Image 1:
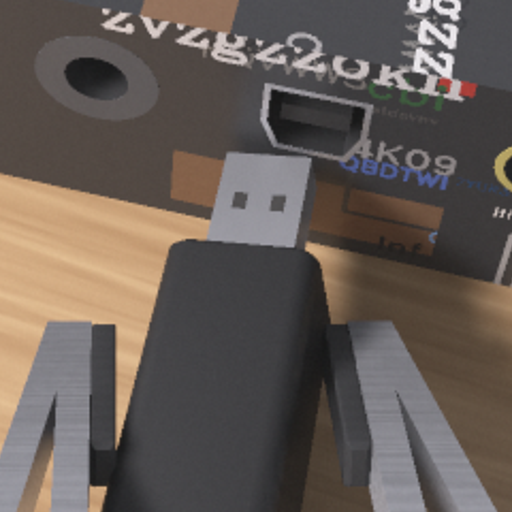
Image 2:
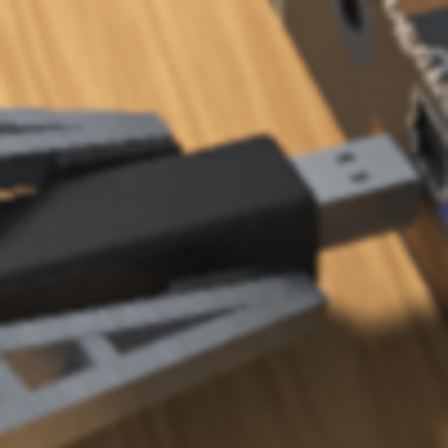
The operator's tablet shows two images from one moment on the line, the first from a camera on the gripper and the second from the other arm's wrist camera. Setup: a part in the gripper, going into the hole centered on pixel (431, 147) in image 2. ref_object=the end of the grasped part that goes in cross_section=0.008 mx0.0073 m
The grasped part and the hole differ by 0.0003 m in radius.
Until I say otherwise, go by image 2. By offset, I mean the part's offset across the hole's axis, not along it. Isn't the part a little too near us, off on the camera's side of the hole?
No
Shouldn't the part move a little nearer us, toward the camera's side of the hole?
Yes
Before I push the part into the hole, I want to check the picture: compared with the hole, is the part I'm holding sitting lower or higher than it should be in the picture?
lower
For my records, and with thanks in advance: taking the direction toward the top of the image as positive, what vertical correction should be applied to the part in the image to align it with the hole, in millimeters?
+2.7 mm
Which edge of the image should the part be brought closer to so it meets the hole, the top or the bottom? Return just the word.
top
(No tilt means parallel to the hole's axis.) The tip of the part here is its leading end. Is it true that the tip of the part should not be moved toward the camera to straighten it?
No
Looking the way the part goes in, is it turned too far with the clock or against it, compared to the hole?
Against it
